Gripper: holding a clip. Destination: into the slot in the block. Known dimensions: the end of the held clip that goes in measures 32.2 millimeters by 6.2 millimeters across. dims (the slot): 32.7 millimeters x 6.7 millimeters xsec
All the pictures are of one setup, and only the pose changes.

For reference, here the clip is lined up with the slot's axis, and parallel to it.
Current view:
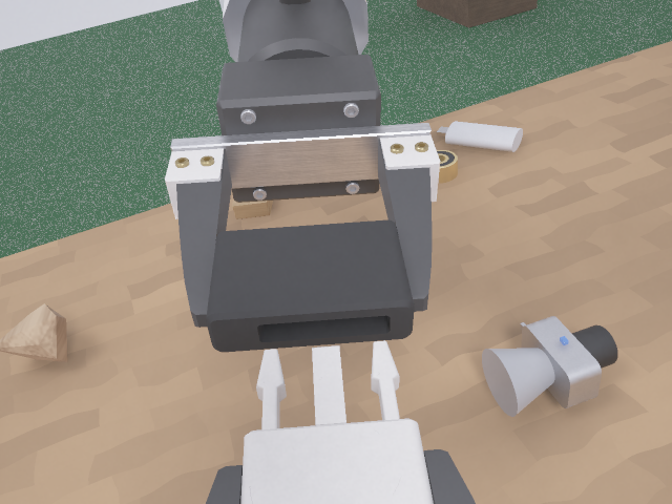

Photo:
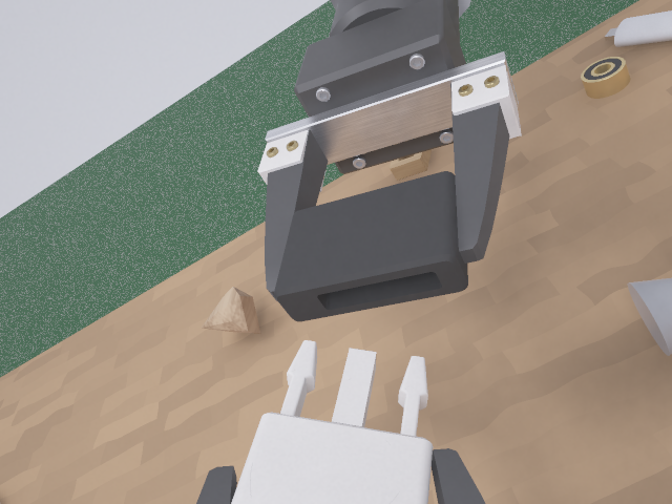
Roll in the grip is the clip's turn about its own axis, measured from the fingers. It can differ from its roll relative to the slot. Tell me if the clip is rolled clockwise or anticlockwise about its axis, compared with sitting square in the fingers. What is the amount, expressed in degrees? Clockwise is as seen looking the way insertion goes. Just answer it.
clockwise, 1 degree

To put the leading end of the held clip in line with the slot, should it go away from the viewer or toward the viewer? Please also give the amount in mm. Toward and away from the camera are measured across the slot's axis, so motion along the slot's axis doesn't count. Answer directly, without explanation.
toward, 1.8 mm

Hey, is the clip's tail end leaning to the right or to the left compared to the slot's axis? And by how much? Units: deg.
left, 5 degrees

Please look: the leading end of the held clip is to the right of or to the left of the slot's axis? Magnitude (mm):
left, 2.0 mm

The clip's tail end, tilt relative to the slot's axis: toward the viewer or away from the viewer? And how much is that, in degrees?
toward, 7 degrees

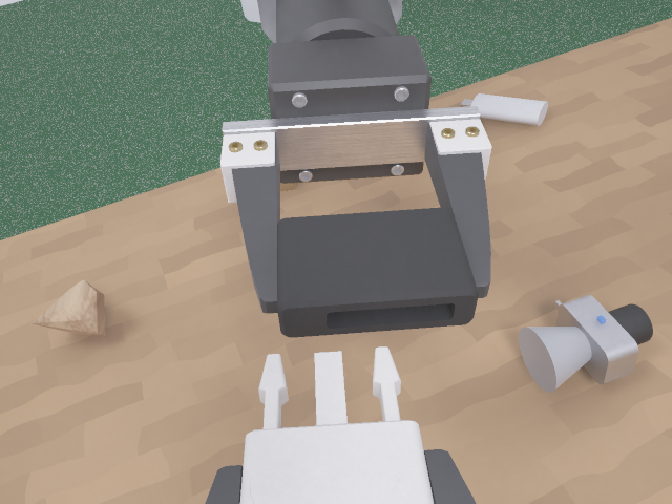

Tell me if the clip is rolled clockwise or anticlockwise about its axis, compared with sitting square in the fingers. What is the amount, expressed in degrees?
0 degrees

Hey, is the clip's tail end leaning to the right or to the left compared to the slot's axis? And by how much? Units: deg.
0 degrees

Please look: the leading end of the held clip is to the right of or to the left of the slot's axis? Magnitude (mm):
left, 16.6 mm

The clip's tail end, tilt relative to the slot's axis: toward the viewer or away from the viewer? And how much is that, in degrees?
toward, 8 degrees

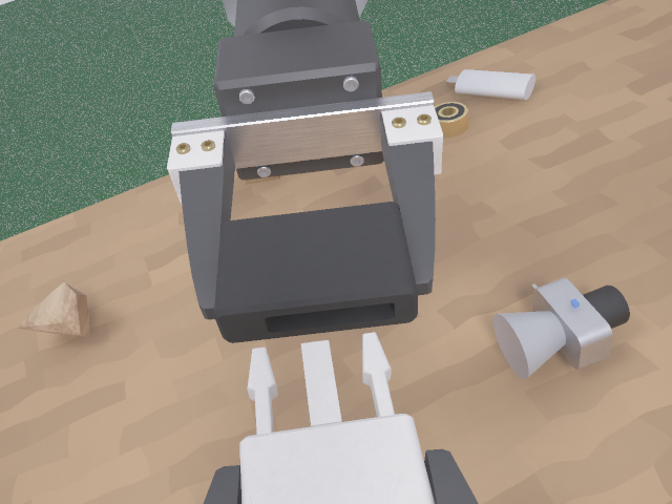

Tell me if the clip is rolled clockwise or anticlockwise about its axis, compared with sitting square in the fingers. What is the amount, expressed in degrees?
0 degrees

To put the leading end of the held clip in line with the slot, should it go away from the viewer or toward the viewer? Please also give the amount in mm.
away, 3.6 mm

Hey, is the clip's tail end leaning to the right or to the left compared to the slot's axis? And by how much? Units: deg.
right, 4 degrees

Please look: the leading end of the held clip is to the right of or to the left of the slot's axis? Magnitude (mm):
left, 4.2 mm

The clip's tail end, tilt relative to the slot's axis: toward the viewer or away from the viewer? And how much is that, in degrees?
0 degrees

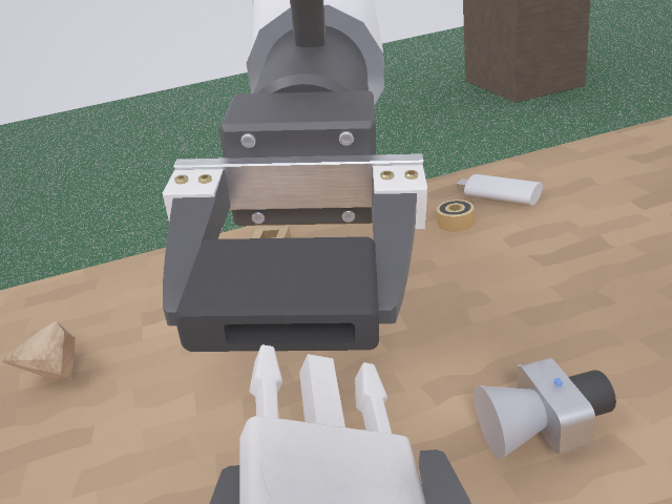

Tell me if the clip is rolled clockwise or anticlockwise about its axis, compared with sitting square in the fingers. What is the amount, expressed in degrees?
clockwise, 23 degrees

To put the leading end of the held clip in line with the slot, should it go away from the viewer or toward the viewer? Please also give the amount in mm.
toward, 1.4 mm

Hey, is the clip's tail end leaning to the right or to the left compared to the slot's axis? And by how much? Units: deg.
right, 9 degrees

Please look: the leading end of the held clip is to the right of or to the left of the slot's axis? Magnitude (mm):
right, 7.2 mm

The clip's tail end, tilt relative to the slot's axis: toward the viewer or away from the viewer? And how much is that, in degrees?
toward, 1 degree

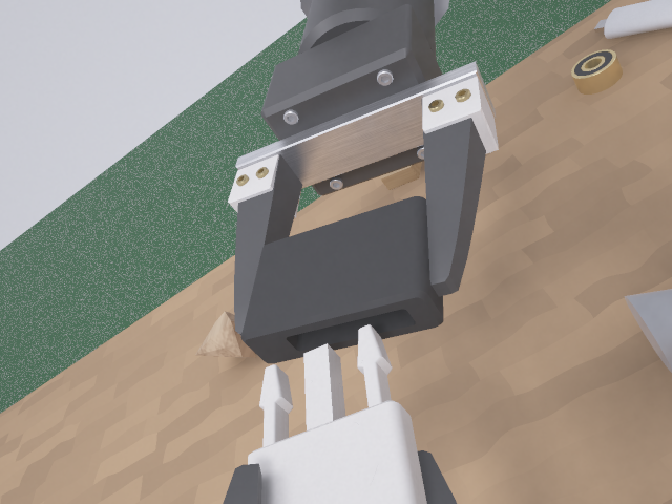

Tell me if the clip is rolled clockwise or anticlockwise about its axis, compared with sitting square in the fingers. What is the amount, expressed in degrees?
anticlockwise, 28 degrees

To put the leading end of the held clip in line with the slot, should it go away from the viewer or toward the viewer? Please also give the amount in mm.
toward, 2.5 mm

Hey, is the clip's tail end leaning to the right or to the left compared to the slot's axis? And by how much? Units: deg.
right, 9 degrees

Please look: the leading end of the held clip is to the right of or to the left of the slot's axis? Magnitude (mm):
left, 5.7 mm

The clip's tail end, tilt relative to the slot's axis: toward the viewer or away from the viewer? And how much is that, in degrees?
toward, 6 degrees
